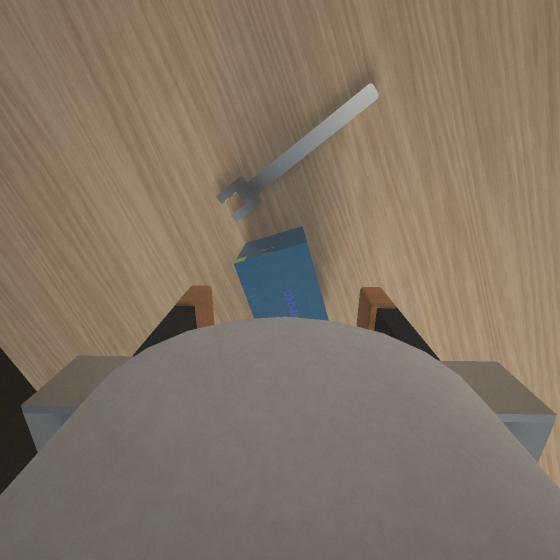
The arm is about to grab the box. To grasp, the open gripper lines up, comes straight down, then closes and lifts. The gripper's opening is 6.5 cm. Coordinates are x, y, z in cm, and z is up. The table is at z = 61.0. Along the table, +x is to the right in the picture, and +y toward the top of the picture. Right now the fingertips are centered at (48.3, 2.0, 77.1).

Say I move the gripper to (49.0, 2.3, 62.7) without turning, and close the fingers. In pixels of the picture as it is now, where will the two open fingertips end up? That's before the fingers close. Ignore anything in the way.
(257, 238) and (329, 238)

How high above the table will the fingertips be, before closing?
1.7 cm

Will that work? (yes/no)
no
